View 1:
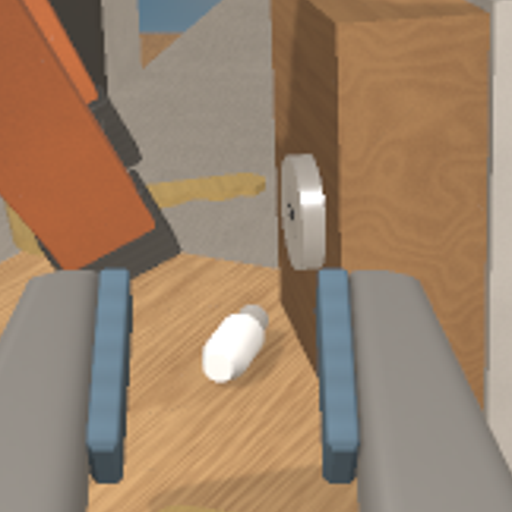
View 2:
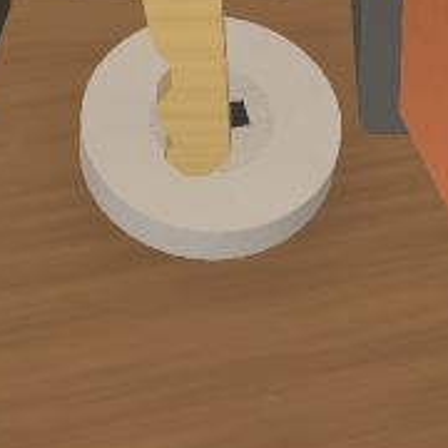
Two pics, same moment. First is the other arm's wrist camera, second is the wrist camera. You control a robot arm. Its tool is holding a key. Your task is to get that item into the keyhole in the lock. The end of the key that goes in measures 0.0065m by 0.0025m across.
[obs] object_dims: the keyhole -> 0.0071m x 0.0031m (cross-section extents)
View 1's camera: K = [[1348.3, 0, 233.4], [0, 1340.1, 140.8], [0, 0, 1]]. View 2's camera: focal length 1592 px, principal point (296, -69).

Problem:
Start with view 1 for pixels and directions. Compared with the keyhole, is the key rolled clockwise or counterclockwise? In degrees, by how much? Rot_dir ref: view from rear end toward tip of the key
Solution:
16 degrees clockwise
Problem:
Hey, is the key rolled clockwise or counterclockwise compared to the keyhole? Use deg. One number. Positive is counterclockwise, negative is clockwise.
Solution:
-16
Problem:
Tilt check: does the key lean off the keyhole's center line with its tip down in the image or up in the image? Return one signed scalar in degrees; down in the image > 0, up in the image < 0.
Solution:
-2
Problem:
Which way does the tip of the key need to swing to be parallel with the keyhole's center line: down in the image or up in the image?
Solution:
Down
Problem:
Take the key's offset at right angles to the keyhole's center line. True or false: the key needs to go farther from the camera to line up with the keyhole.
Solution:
True
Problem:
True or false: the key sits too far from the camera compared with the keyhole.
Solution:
False
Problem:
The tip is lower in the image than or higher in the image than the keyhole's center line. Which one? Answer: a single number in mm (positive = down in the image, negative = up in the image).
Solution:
-7.1
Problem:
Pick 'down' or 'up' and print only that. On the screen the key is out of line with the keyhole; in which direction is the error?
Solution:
up
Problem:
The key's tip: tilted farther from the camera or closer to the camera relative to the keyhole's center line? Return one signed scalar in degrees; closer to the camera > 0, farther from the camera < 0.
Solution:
-7
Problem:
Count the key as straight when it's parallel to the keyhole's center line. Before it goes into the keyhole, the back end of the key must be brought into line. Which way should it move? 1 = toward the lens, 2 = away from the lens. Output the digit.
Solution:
2
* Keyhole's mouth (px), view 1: (291, 212)
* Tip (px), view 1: (264, 183)
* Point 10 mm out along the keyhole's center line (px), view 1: (247, 216)
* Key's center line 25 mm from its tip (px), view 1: (152, 197)
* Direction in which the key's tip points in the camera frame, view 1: [0.96, -0.11, 0.25]
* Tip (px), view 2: (196, 164)
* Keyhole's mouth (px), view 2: (212, 118)
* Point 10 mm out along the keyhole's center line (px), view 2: (220, 57)
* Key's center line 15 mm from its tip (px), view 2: (188, 70)
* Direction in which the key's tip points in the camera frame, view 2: [0.00, 0.64, 0.77]
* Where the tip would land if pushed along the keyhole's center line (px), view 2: (191, 202)
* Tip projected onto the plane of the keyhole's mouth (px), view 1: (294, 180)
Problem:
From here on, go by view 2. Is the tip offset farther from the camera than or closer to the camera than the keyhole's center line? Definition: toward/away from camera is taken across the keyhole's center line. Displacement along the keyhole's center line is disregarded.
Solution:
Closer
